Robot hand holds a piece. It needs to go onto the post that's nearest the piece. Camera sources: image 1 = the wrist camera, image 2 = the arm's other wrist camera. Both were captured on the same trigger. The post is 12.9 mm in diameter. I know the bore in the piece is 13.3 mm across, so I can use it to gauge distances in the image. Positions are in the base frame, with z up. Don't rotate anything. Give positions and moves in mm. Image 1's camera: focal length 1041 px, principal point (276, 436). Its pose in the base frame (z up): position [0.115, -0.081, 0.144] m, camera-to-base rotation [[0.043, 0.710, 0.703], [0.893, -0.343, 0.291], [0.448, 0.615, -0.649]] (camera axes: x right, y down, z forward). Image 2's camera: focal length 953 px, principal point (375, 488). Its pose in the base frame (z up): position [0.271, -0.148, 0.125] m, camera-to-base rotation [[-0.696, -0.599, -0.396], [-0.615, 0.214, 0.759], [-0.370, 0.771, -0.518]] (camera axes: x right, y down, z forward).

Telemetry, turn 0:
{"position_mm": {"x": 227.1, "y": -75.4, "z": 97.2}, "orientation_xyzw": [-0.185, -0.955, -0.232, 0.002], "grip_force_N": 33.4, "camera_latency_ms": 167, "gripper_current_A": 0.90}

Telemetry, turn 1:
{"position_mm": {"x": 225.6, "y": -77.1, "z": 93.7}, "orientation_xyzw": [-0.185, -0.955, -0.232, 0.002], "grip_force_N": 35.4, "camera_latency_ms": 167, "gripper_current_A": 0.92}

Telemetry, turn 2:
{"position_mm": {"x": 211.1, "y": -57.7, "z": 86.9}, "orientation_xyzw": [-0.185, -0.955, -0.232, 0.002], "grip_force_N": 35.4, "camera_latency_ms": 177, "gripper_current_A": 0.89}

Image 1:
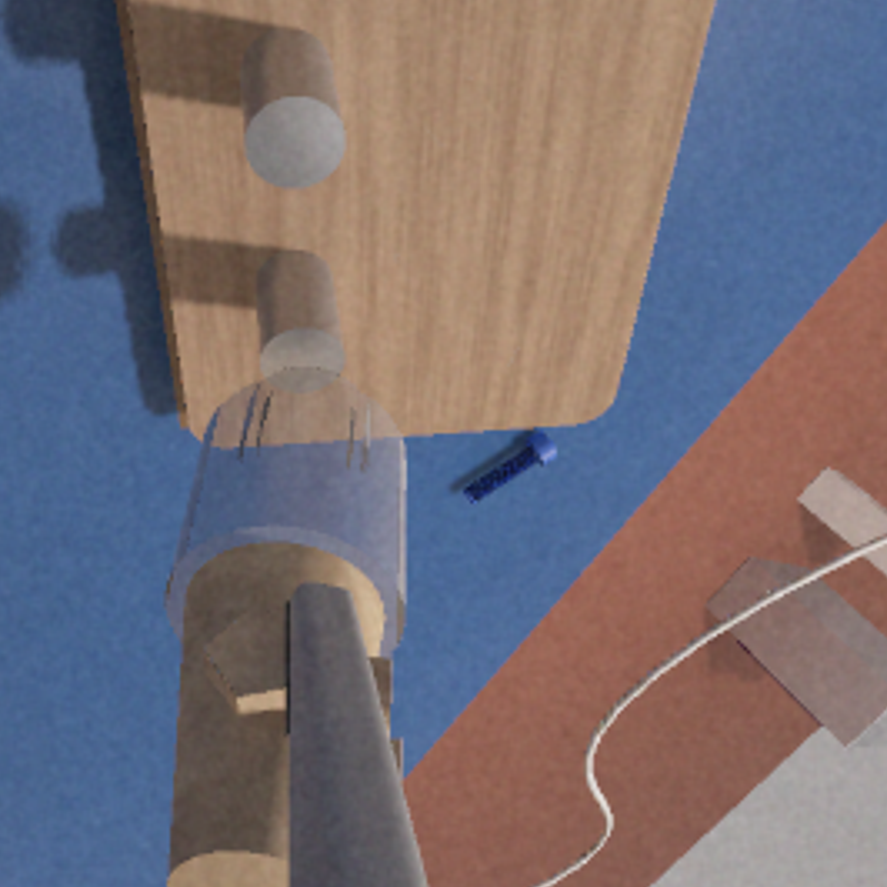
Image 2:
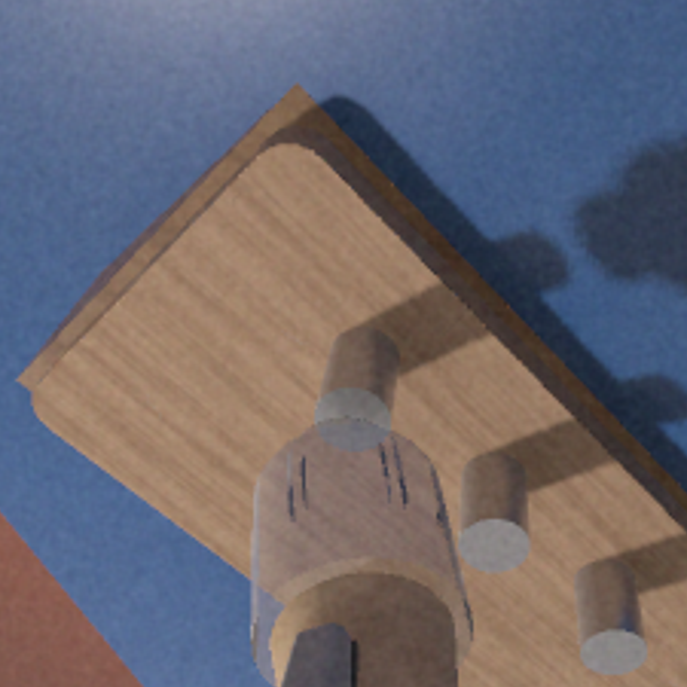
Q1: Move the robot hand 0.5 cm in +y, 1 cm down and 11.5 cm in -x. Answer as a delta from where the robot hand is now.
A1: {"x": -115.0, "y": 5.0, "z": -10.0}

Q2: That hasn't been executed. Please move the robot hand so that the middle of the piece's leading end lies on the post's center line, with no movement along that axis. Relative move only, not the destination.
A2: {"x": 0.0, "y": 0.0, "z": 0.0}
